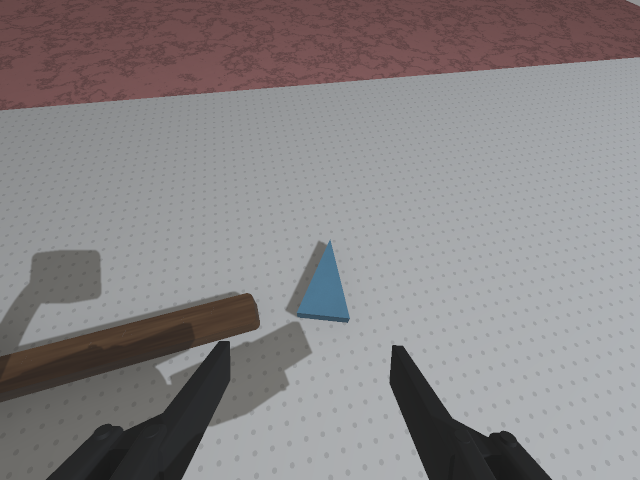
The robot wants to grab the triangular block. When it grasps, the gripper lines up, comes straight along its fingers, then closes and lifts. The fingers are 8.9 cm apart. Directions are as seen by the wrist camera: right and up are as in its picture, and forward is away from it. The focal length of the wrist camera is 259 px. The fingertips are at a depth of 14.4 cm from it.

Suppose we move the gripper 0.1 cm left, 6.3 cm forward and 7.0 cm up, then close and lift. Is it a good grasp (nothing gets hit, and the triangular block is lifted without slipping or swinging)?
No.
